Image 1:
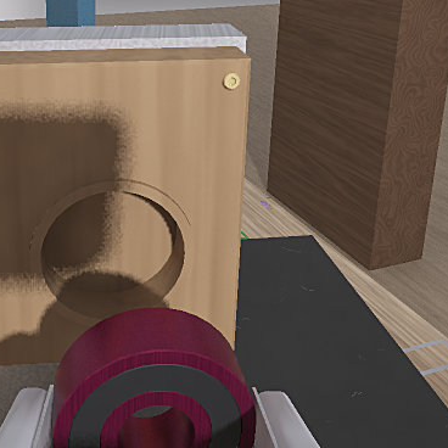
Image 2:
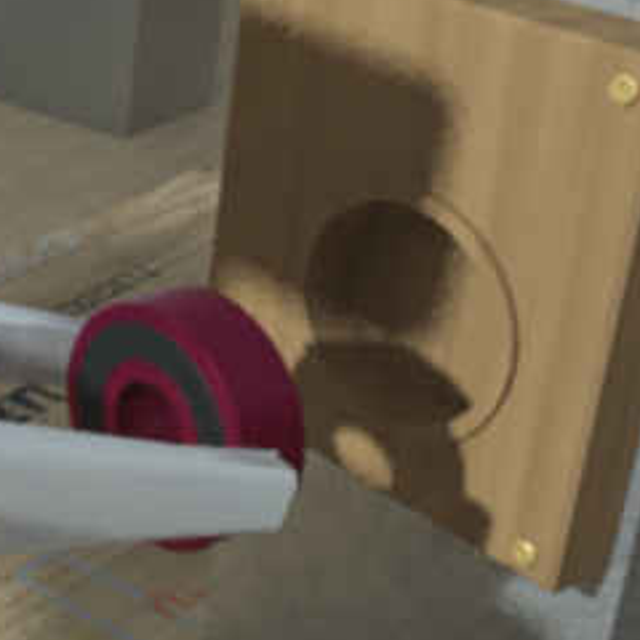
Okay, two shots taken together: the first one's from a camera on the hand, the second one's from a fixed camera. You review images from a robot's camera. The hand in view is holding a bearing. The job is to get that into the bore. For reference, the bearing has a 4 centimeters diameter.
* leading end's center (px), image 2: (209, 407)
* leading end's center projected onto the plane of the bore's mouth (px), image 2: (406, 340)
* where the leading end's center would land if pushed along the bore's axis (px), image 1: (125, 267)
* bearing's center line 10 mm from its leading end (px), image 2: (161, 423)
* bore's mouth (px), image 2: (394, 314)
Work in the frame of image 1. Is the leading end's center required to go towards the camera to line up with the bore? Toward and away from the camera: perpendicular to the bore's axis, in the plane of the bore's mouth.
yes
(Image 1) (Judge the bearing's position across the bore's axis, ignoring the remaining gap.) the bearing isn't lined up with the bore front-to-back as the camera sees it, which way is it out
back, away from the camera
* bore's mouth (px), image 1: (113, 257)
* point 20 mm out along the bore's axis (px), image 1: (120, 300)
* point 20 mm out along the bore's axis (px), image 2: (312, 341)
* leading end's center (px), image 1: (147, 388)
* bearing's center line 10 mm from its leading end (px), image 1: (154, 425)
